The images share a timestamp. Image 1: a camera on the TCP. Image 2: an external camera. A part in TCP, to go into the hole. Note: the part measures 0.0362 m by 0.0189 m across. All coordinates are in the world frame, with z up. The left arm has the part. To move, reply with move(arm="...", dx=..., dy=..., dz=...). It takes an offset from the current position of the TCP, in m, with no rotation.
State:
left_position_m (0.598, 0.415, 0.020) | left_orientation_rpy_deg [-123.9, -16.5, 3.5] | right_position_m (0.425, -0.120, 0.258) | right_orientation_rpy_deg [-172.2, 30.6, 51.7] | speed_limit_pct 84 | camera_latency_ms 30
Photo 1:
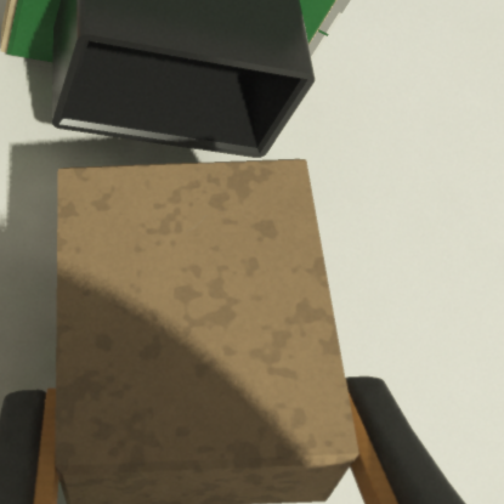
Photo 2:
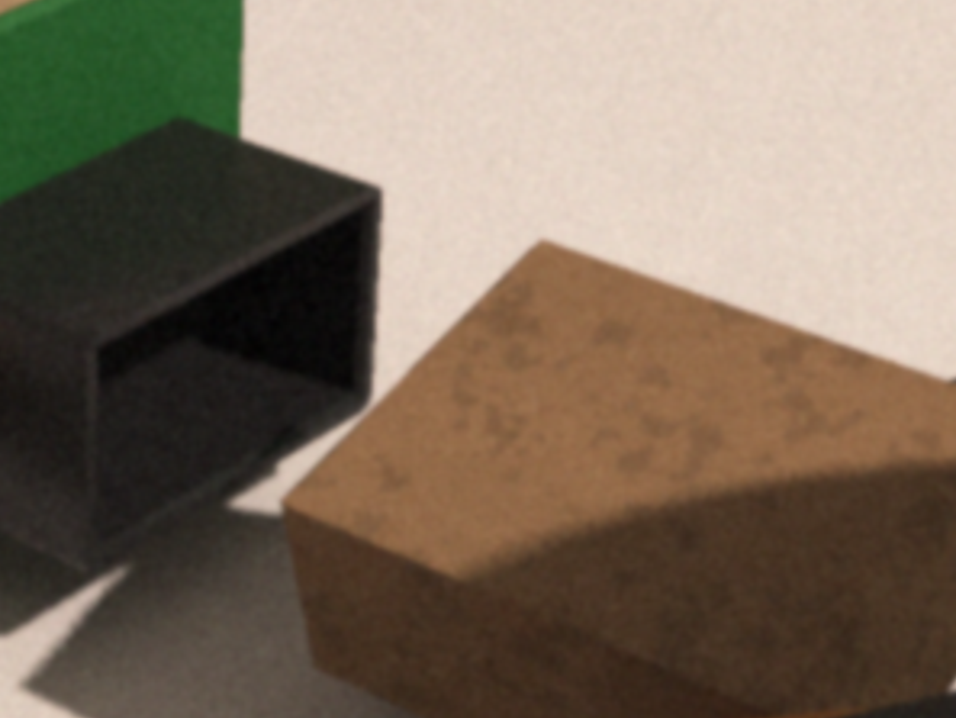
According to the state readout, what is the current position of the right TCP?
(0.425, -0.120, 0.258)
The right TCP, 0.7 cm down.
move(arm="right", dx=0.000, dy=0.000, dz=-0.007)
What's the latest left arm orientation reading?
[-123.9, -16.5, 3.5]
